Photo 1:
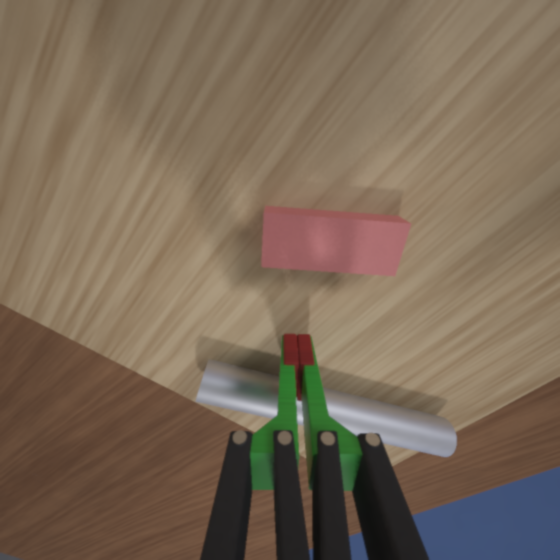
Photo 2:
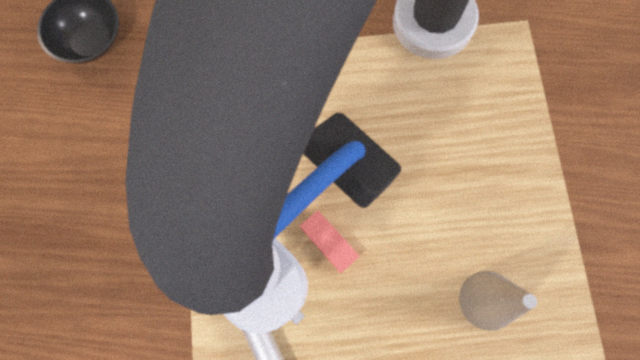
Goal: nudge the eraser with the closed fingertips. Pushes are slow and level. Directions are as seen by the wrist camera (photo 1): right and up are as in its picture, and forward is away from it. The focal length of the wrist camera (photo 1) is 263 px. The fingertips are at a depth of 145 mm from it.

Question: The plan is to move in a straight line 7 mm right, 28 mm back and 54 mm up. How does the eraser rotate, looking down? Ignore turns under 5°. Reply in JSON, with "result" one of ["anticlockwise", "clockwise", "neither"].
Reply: {"result": "clockwise"}

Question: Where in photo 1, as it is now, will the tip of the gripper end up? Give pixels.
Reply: [314, 248]

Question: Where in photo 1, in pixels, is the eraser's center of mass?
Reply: [330, 241]
